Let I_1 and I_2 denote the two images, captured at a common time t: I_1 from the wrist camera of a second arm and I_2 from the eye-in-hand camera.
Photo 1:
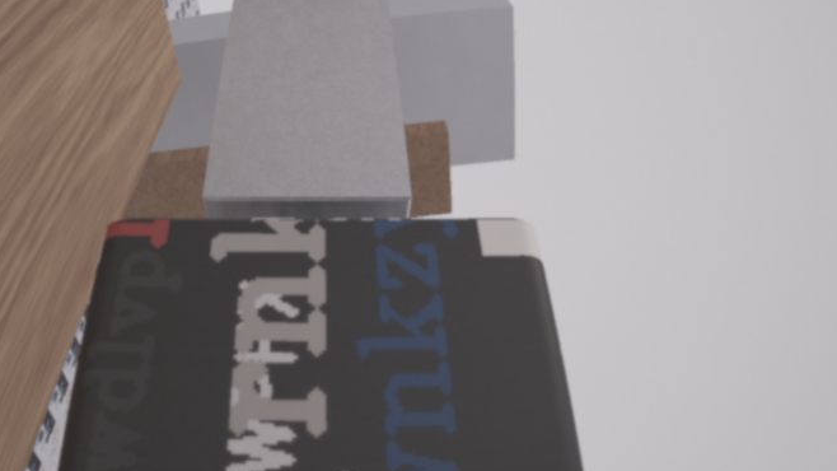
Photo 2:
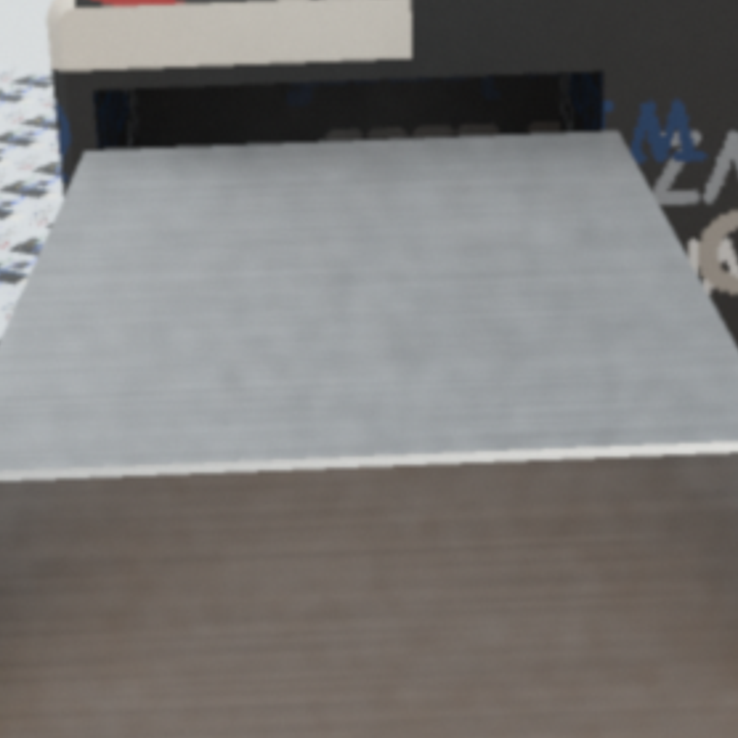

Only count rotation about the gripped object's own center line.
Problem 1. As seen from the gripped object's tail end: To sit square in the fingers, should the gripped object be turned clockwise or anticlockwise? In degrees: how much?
0°
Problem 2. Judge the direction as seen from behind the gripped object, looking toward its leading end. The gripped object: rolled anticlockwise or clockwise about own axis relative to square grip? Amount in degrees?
0°
